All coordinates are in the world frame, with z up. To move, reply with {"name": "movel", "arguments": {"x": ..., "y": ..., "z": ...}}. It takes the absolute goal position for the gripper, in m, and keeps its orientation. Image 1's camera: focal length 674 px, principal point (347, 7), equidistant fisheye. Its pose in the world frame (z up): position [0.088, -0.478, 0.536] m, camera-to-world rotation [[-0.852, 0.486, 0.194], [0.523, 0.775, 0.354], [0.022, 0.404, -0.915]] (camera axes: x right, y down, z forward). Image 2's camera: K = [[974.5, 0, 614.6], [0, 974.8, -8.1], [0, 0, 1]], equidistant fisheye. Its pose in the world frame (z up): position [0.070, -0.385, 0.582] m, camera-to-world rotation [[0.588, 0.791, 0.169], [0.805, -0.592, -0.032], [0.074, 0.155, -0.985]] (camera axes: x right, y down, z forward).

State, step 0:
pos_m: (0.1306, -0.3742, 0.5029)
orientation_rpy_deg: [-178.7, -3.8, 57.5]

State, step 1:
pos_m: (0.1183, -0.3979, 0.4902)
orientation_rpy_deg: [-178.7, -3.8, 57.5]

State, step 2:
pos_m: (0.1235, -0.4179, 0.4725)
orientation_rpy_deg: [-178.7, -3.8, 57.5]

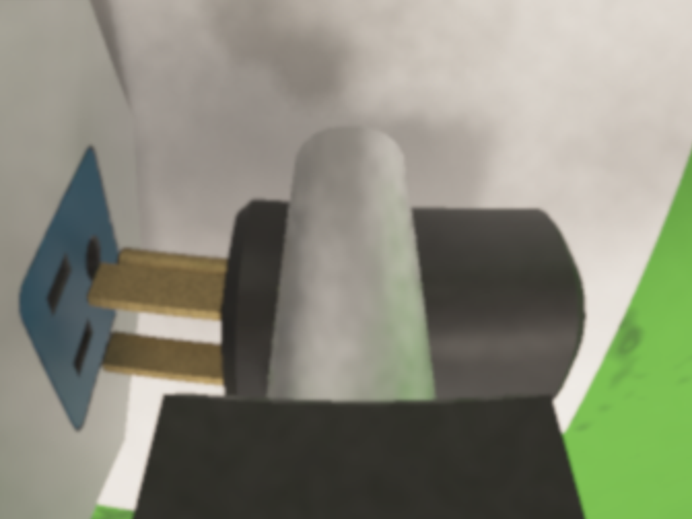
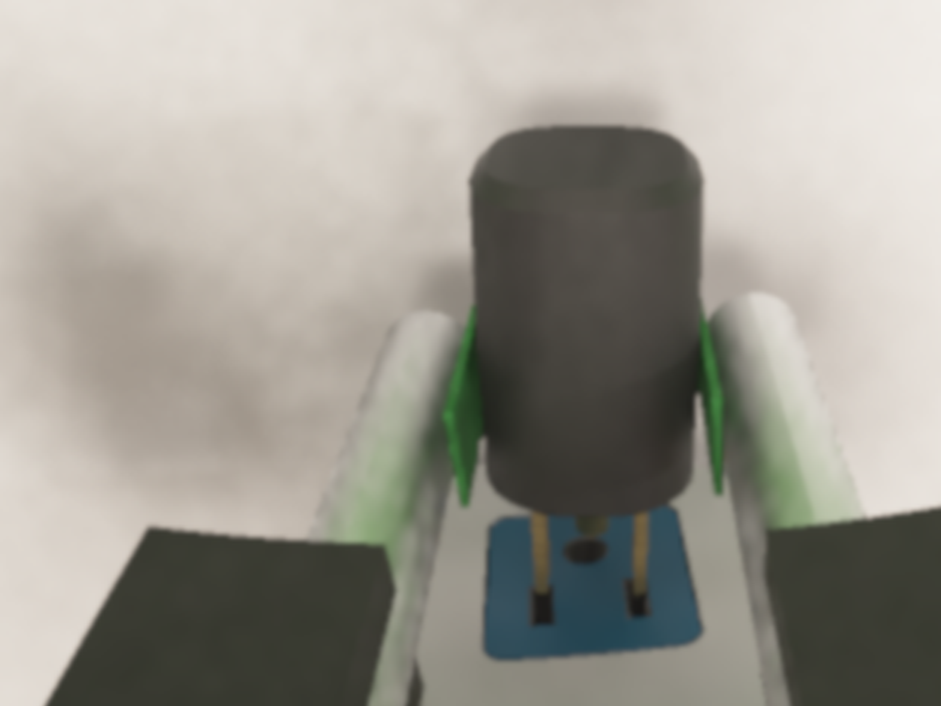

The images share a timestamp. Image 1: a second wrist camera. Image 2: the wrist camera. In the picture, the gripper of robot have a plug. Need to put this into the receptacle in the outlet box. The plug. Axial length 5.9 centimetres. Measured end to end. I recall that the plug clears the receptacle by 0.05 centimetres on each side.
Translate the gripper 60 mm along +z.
{"name": "movel", "arguments": {"x": 0.1235, "y": -0.4179, "z": 0.5325}}
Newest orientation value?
[-178.7, -3.8, 57.5]
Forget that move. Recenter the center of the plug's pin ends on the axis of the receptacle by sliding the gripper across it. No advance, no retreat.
{"name": "movel", "arguments": {"x": 0.1230, "y": -0.4187, "z": 0.4733}}
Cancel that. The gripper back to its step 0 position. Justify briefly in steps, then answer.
Now at (0.1235, -0.4179, 0.4725)
Move by (0.0071, 0.0437, 0.0304)
x: 0.1235 + 0.0071 = 0.1306
y: -0.4179 + 0.0437 = -0.3742
z: 0.4725 + 0.0304 = 0.5029
Answer: {"name": "movel", "arguments": {"x": 0.1306, "y": -0.3742, "z": 0.5029}}
